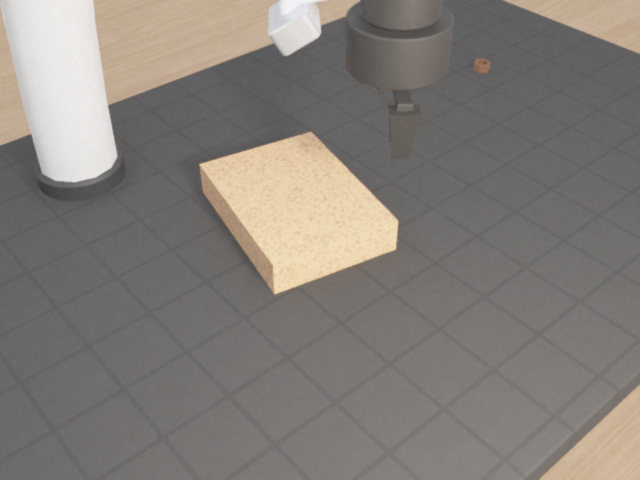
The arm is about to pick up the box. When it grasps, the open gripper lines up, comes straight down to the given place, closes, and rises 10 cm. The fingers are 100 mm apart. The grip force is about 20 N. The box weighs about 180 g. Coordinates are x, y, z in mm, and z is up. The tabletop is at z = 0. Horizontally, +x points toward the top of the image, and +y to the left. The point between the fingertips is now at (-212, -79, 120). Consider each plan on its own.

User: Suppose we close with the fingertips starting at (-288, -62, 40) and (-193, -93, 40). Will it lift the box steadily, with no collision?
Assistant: No.

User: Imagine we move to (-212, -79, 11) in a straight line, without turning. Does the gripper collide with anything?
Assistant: No

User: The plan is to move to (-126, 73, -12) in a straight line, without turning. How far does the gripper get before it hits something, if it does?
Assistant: About 143 mm

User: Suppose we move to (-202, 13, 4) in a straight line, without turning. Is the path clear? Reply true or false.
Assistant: false

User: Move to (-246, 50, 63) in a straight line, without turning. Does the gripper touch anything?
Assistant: No
